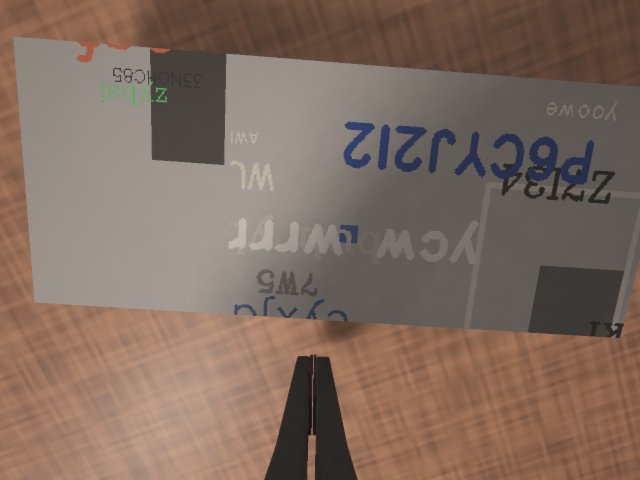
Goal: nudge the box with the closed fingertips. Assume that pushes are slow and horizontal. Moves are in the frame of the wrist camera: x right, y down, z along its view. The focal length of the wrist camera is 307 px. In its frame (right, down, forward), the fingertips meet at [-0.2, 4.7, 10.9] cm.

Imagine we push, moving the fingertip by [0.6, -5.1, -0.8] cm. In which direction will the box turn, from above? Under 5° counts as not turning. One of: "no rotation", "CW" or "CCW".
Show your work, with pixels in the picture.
The push goes from [313, 372] to [331, 226].
In the picture, it goes mostly up.
The center of mass is at [338, 198].
The push's line passes through the center of mass.
Pushing up, through the center of mass, slides it with almost no turn.
Answer: no rotation

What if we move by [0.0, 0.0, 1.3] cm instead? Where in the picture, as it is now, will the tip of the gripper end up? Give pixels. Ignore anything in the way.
[313, 357]

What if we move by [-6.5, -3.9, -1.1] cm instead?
[108, 265]

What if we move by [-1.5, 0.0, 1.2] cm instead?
[274, 359]
